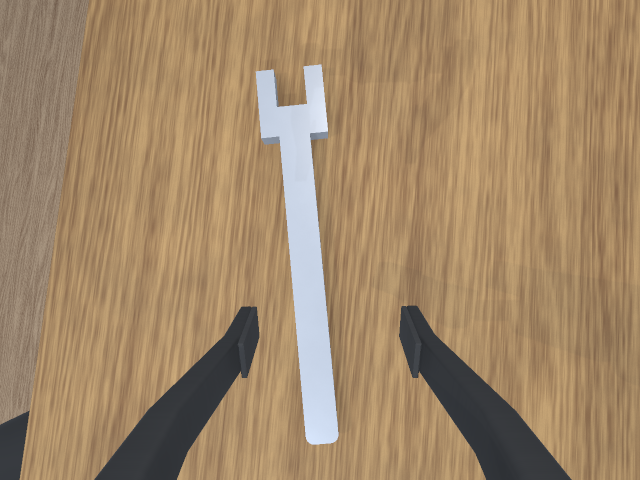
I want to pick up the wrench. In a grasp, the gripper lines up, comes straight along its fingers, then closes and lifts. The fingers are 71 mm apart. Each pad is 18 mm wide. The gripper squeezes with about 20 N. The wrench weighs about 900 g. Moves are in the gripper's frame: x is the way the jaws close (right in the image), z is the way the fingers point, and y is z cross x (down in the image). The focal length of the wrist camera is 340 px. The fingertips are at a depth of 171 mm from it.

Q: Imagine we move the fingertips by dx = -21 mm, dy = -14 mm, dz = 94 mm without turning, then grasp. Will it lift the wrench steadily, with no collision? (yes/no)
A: no

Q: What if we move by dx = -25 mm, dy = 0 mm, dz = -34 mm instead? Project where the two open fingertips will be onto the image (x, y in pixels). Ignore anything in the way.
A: [182, 368] and [354, 368]

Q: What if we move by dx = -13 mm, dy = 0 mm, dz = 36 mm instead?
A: [249, 287] and [366, 286]

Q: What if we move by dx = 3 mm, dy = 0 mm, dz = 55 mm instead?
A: [278, 273] and [387, 272]

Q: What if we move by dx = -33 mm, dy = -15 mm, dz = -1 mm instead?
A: [189, 296] and [334, 295]
